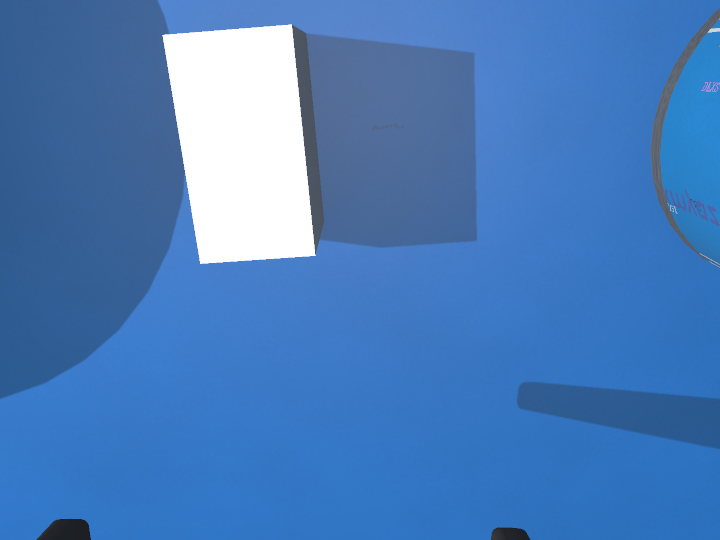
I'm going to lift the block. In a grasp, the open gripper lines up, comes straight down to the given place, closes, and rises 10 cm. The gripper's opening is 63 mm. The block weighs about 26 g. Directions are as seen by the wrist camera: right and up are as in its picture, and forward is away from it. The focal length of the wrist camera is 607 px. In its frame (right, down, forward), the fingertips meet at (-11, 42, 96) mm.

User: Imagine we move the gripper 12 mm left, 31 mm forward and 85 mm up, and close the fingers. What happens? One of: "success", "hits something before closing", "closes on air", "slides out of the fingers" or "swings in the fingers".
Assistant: success
